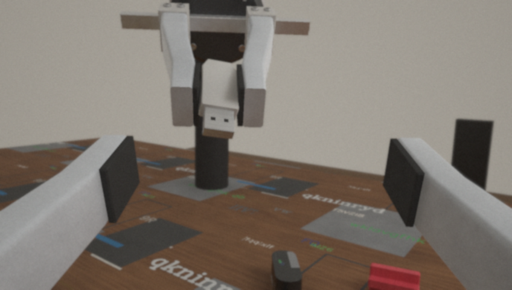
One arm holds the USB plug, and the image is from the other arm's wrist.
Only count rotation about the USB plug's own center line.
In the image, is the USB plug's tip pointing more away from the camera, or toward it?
toward

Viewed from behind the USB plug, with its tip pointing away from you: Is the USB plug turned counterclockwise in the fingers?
yes
